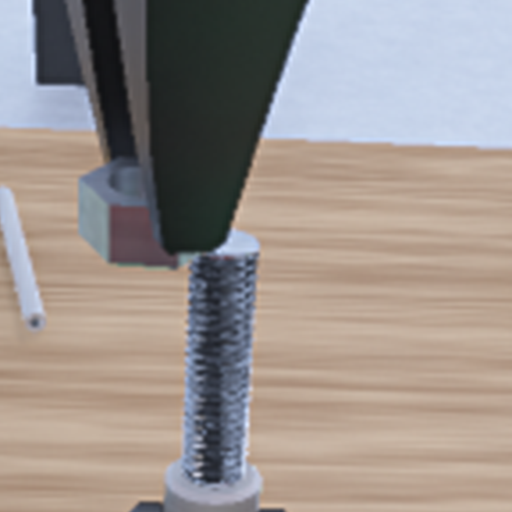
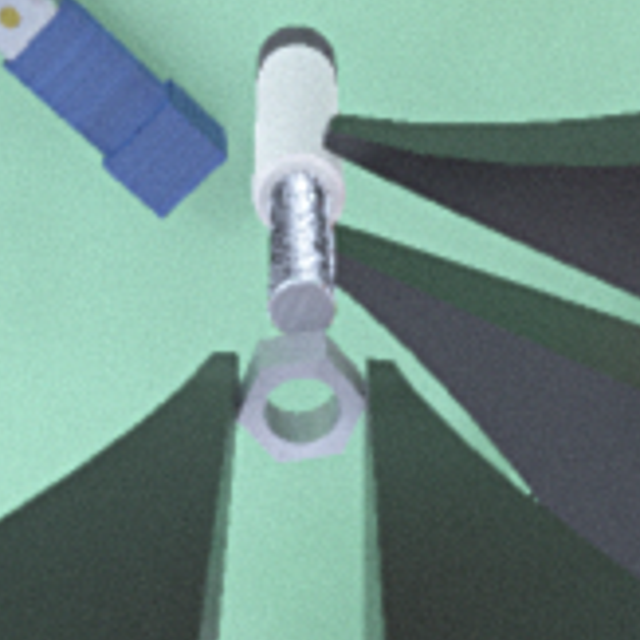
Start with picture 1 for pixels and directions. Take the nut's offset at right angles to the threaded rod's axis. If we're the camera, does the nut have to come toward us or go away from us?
away from us
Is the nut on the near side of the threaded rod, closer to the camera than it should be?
Yes
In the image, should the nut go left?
No
